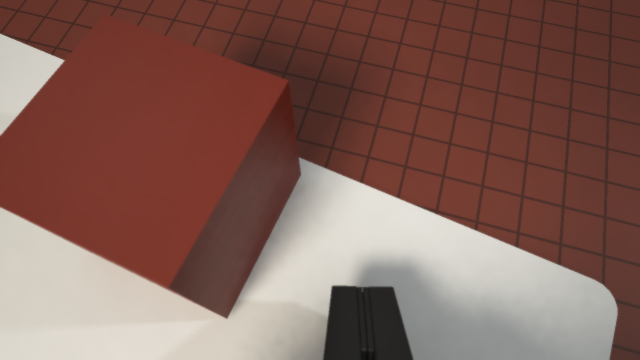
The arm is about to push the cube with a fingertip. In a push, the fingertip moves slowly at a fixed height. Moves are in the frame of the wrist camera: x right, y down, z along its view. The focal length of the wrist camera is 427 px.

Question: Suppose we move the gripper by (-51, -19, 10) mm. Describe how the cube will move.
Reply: It slides, and turns clockwise by about 20° (seen from above).

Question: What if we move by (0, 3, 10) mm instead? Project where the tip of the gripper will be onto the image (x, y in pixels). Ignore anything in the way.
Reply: (358, 304)
